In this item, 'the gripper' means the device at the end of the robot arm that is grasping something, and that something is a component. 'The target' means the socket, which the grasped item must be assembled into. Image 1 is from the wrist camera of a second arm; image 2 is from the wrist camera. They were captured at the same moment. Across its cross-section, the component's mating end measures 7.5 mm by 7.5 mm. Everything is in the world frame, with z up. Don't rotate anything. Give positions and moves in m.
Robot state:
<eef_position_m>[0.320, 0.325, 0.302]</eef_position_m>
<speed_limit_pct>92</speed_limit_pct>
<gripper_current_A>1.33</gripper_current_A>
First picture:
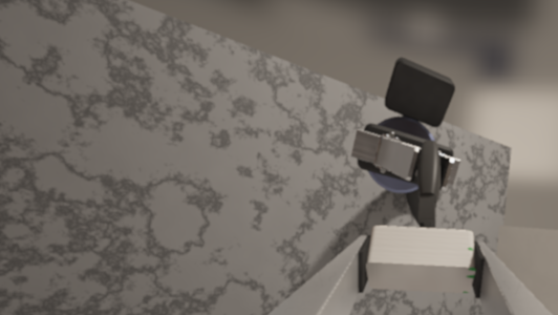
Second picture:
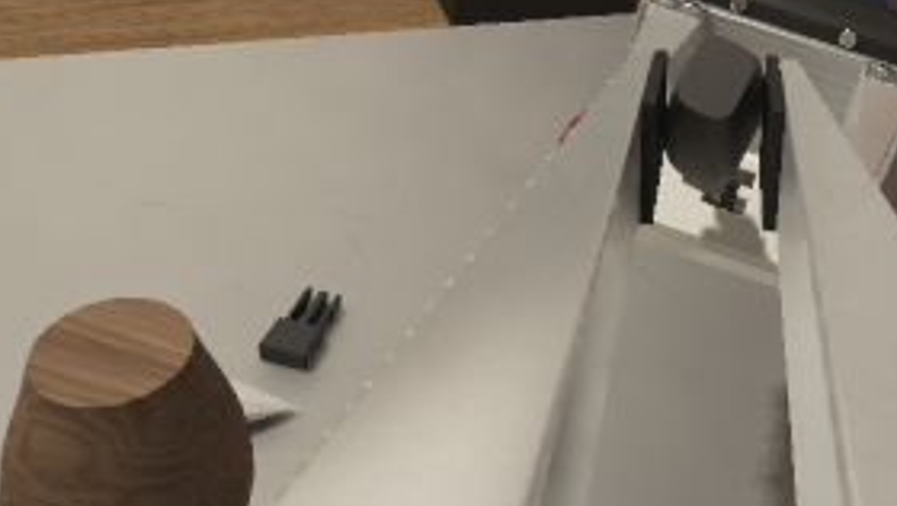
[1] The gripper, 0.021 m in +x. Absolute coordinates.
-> [0.341, 0.325, 0.302]
